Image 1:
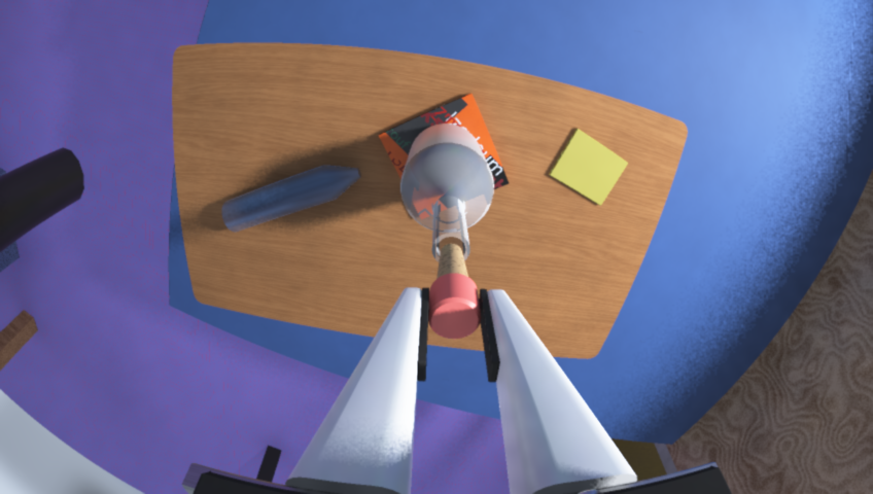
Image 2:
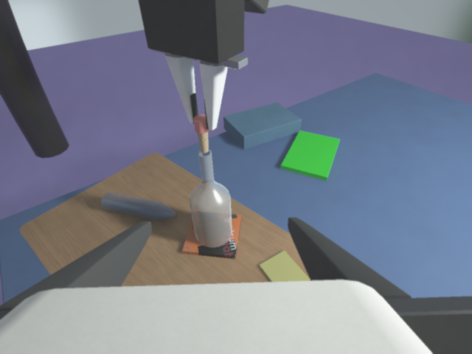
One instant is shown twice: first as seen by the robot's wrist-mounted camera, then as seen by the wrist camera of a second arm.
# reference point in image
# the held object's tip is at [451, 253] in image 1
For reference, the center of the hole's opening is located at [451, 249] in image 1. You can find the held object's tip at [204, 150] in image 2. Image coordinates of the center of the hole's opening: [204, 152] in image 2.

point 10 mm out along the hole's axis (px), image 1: [451, 262]
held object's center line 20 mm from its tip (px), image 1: [452, 280]
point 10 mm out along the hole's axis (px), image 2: [204, 145]
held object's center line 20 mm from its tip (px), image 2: [202, 135]
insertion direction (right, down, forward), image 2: [0.02, 0.75, 0.66]
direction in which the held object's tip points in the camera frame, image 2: [0.02, 0.76, 0.65]
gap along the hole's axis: 3 mm
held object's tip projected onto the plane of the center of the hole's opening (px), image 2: [204, 152]
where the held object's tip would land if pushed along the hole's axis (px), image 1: [451, 249]
